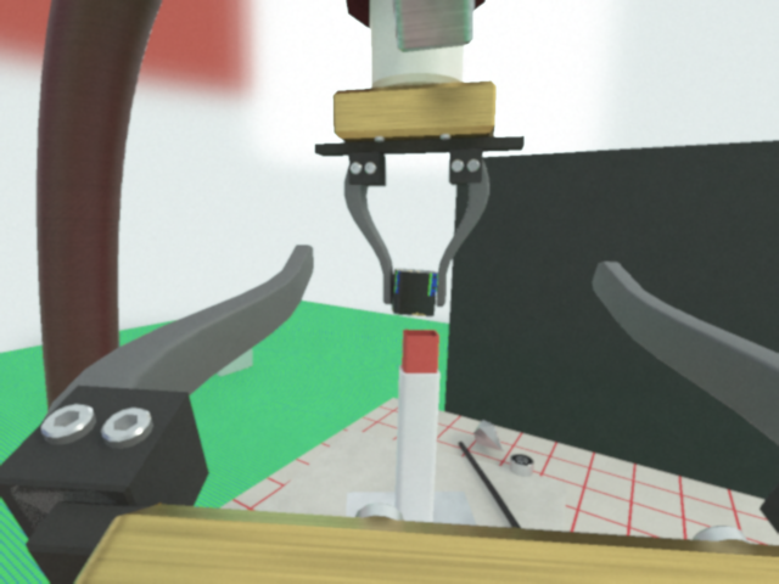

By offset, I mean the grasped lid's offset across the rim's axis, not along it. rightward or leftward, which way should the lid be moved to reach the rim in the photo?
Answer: rightward

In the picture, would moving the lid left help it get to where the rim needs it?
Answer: No

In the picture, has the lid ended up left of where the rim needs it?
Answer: Yes

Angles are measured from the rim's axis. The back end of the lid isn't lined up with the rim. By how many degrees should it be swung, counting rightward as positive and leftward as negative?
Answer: -2.7°
